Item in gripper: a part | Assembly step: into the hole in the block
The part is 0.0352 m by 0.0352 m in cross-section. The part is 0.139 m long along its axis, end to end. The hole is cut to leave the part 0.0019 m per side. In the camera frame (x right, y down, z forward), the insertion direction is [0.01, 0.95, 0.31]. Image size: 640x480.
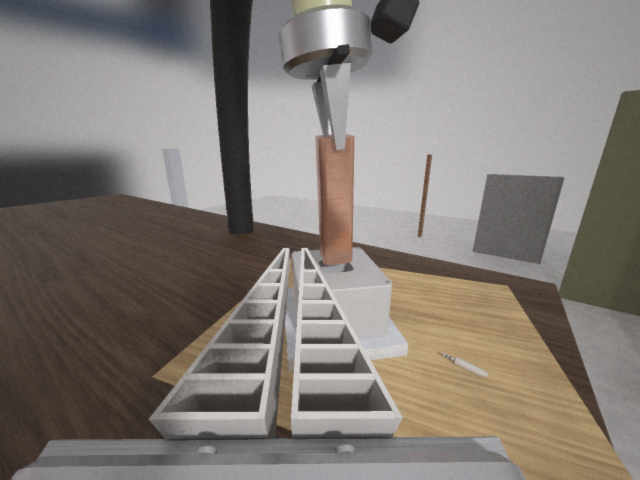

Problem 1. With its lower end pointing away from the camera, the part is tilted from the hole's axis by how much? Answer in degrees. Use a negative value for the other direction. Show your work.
If it were straight, the part would be seen about 67° from end-on
It's seen about 59° from end-on
Its upper end leans 67 - 59 = 8° towards the camera, so its lower end points away from the camera
Final answer: 8
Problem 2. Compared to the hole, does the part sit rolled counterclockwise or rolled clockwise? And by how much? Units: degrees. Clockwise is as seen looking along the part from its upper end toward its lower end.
1 degree clockwise
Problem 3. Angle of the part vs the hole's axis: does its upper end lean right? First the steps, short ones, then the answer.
Lower end at (335, 256)
50 mm back along its center line: (335, 218)
If it were straight, that would be at (336, 216)
The difference has a component of 1.2 px left
At about 0.87 px/mm, that's 1.2 / 0.87 = 1.4 mm
Its upper end leans asin(1.4 / 50) = 2° that way, so its lower end points right
Final answer: no
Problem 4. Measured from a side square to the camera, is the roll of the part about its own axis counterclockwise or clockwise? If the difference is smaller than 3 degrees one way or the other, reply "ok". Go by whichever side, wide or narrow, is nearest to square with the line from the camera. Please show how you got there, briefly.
Across its lower end, its midline runs from (321, 258) to (349, 254)
Square to the camera, that would run from (321, 256) to (350, 256)
So it's rolled about 12° counterclockwise
Final answer: counterclockwise
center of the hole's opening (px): (335, 265)
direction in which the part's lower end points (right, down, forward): [0.04, 0.90, 0.44]
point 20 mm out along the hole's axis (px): (335, 250)
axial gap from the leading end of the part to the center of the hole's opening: 11.9 mm
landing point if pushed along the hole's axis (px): (335, 265)
